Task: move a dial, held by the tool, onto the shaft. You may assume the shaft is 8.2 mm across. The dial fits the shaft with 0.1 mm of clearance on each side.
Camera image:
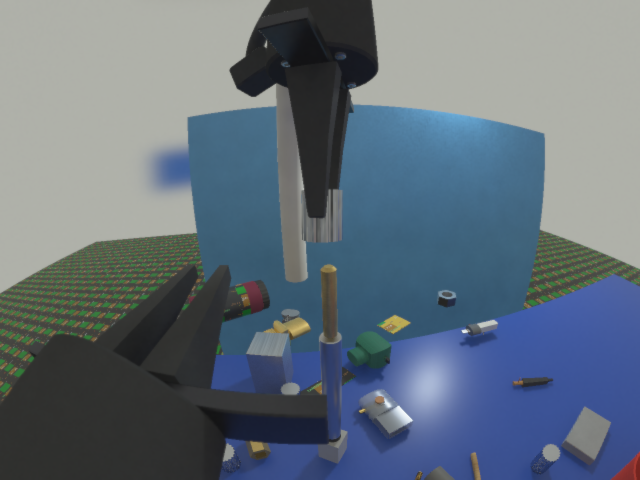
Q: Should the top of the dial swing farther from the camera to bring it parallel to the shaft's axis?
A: no

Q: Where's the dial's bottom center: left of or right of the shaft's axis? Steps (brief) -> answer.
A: Bottom at (322, 239), shaft at (328, 266)
Gap along the axis ≈ 14.5 mm
Pushed straight on, it lands at (323, 266)
Its miss has a component of 5.3 px left
Scale that way ≈ 1.96 px/mm
Offset = 5.3 / 1.96 = 2.7 mm
Final answer: left

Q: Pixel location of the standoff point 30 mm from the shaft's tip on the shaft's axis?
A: (326, 207)

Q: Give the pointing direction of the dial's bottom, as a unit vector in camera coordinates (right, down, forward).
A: [0.01, 0.99, 0.16]

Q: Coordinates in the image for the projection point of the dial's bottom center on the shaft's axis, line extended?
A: (327, 238)
